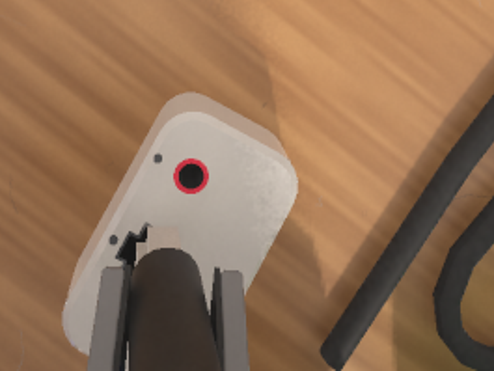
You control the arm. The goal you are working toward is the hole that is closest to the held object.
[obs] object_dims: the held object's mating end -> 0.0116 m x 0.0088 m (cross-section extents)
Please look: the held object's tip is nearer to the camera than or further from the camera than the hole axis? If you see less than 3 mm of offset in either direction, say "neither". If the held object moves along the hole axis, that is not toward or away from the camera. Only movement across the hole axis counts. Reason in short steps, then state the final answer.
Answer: Tip at (161, 253), hole at (147, 257)
Gap along the axis ≈ 2.4 mm
Pushed straight in, it lands at (161, 247)
Its miss has a component of 10.2 px nearer to the camera
Scale that way ≈ 4.56 px/mm
Offset = 10.2 / 4.56 = 2.2 mm
Answer: neither

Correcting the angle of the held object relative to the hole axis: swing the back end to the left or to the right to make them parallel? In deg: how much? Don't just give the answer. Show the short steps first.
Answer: Tip at (161, 253)
30 mm back along its center line: (170, 348)
If it were straight, that would be at (158, 360)
The difference has a component of 11.2 px to the right
At about 6.11 px/mm, that's 11.2 / 6.11 = 1.8 mm
Its back end leans asin(1.8 / 30) = 3° that way, so its tip points to the left
Answer: 3 degrees left

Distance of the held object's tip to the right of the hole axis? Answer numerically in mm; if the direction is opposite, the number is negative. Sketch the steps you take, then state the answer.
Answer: Tip at (161, 253), hole at (147, 257)
Gap along the axis ≈ 2.4 mm
Pushed straight in, it lands at (161, 247)
Its miss has a component of 13.9 px to the right
Scale that way ≈ 4.5 px/mm
Offset = 13.9 / 4.5 = 3.1 mm
Answer: 3.1

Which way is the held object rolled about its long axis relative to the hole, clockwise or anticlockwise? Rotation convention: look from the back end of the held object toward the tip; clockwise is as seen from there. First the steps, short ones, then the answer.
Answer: Across its tip, its midline runs from (140, 254) to (181, 253)
Matched to the hole, that would run from (143, 244) to (178, 262)
So it's rolled about 27° anticlockwise
Answer: Anticlockwise

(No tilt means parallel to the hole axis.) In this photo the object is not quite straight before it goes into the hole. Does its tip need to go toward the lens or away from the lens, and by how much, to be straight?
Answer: Toward the lens, 3°

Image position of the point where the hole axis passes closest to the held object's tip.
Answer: (146, 263)
